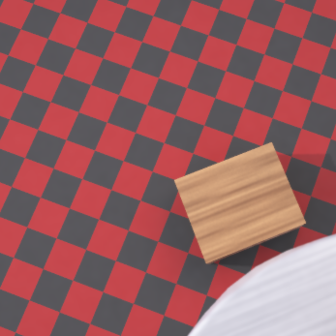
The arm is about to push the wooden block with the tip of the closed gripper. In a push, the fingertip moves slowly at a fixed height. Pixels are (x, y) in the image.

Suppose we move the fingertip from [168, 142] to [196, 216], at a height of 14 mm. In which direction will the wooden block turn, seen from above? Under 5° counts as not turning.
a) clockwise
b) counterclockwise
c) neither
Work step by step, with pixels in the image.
In the image, it goes mostly down.
The center of mass is at [239, 204].
The push's line passes left of the center of mass.
Pushing down, left of the center of mass, turns it counterclockwise.
Answer: b
